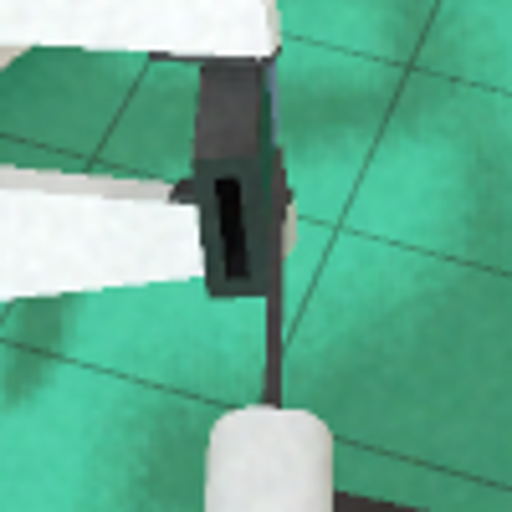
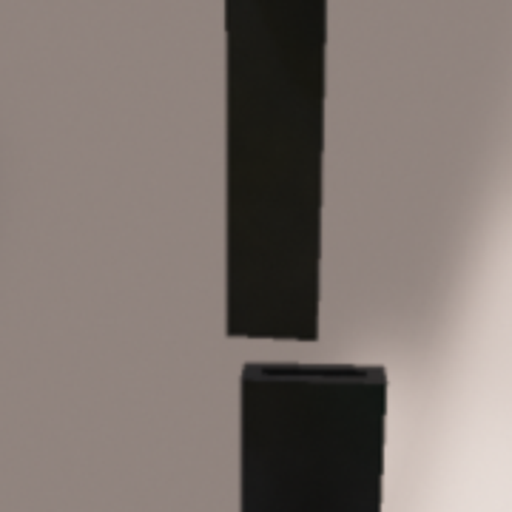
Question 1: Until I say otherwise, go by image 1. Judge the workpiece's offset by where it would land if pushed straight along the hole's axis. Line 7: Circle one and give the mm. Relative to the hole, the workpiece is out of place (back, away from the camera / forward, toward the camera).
Forward, toward the camera, 5.6 mm

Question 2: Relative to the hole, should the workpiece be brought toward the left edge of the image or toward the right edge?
It should be brought toward the left edge.

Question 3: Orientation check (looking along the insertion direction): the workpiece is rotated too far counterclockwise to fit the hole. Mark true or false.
False
